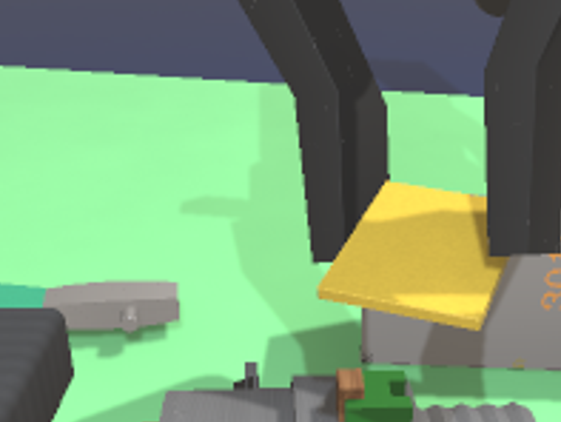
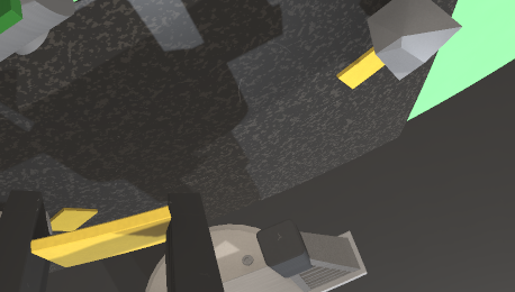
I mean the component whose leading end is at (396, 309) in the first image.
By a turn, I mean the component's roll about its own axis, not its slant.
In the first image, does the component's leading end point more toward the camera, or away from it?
toward

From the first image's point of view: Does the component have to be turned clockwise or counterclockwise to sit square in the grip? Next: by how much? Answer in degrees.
16° counterclockwise

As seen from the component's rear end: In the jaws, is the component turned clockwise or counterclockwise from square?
counterclockwise
